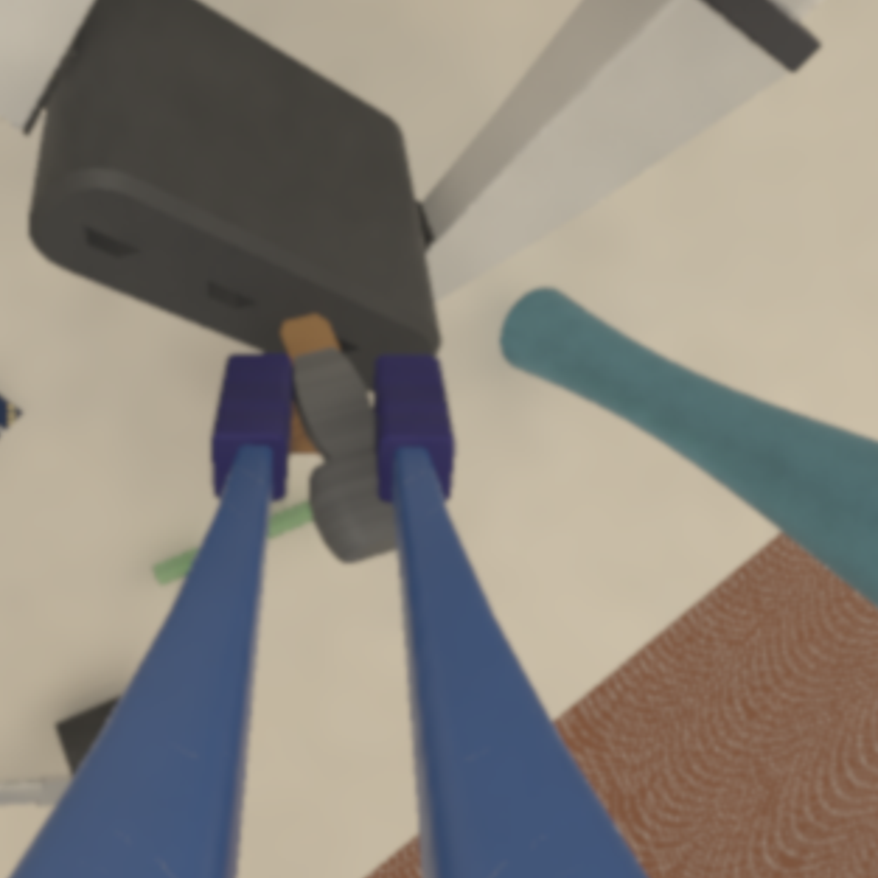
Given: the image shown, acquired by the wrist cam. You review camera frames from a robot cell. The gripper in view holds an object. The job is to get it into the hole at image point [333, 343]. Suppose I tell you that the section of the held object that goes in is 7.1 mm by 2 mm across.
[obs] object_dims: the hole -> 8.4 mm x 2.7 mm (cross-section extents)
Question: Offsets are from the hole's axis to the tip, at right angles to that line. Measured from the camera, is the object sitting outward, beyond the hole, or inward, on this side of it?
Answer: Inward

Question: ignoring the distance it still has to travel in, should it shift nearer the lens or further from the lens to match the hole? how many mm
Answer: further from the lens, 6.7 mm
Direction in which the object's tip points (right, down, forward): [-0.34, -0.86, 0.37]

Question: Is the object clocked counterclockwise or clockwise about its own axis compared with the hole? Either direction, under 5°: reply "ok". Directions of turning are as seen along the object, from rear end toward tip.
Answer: Counterclockwise

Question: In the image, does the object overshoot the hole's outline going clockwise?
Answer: No.
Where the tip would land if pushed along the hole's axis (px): [299, 316]

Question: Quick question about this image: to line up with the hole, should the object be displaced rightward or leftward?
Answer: It should be displaced rightward.

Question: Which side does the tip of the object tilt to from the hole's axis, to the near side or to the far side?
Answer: Near side

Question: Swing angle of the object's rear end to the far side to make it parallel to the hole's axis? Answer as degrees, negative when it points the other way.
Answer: -15
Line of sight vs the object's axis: 64°

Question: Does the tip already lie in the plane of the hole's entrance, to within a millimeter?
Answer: Yes
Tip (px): [299, 320]
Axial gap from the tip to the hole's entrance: 0.07 cm
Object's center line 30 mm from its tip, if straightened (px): [313, 502]
